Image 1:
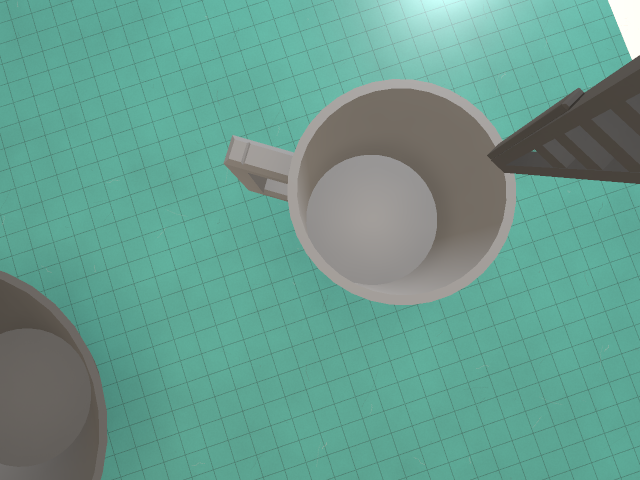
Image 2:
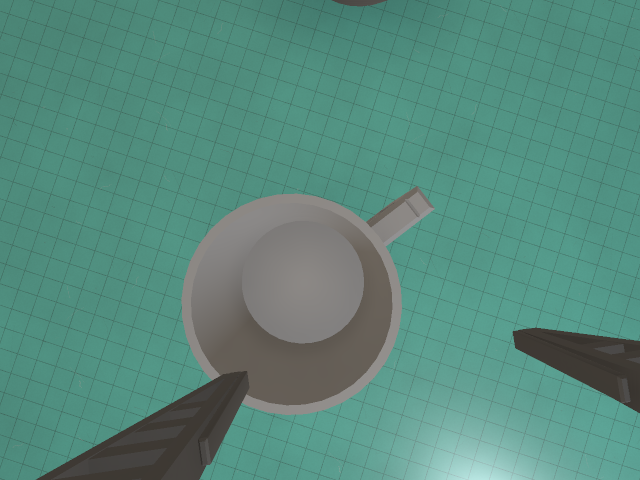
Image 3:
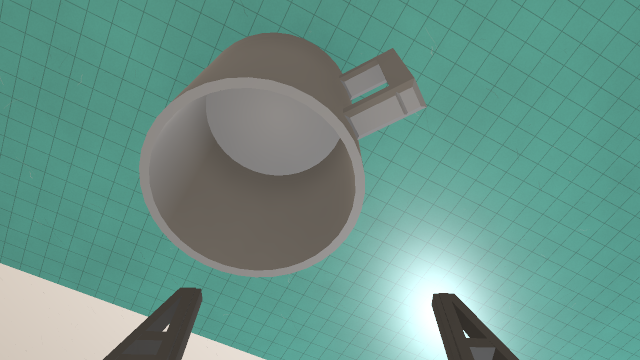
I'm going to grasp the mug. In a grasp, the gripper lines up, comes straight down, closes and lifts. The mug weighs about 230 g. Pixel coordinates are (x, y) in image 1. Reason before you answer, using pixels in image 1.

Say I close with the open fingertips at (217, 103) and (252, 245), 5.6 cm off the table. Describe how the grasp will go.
Way in: clear.
The fingers overlap it by 1.9 cm from their tips.
They meet a corner or a slope.
That's too steep for friction to hold.
Answer: It slips out as the fingers close.
